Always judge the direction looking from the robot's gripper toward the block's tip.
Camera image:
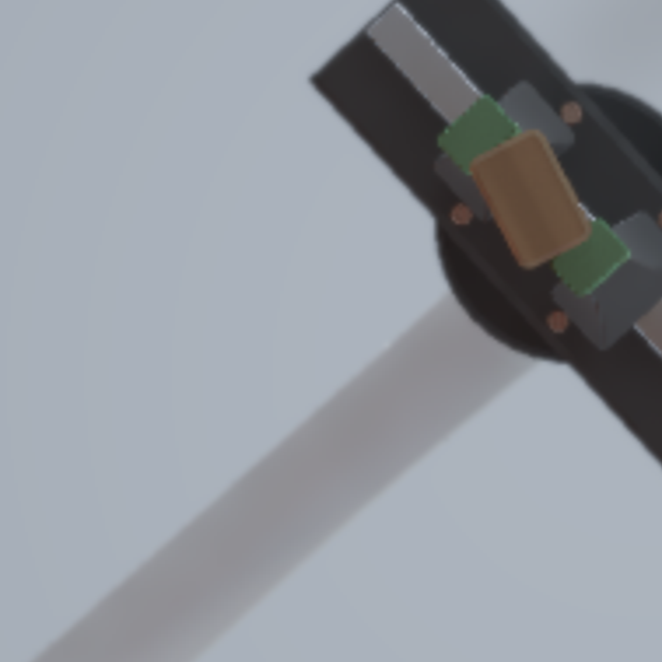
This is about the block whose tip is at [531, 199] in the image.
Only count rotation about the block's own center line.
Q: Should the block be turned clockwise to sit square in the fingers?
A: Yes
